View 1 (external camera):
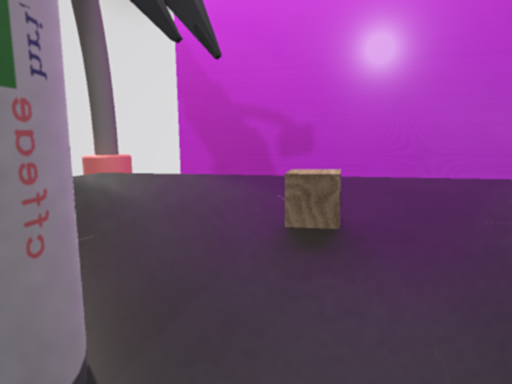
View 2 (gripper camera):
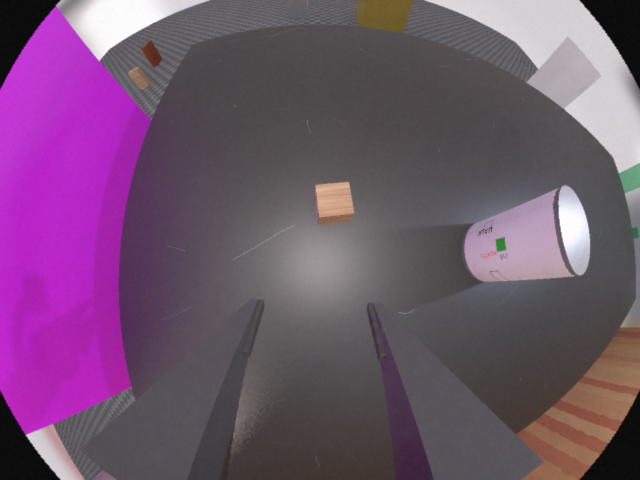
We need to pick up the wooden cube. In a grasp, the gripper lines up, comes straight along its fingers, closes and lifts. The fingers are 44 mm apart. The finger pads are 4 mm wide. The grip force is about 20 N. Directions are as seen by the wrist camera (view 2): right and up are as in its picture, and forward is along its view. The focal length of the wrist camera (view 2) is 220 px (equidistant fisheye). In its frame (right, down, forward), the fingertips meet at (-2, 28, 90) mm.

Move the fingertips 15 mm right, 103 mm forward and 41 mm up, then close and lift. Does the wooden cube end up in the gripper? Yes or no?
No

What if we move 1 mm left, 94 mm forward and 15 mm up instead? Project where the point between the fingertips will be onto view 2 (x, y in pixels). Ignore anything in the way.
(316, 254)

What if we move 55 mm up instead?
(315, 175)

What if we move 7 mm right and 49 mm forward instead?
(328, 282)

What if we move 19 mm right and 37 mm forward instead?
(348, 286)

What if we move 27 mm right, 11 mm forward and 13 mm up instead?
(372, 270)

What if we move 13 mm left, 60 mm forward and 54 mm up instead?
(298, 201)

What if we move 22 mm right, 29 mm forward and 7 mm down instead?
(355, 300)

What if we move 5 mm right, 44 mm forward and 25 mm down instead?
(324, 321)
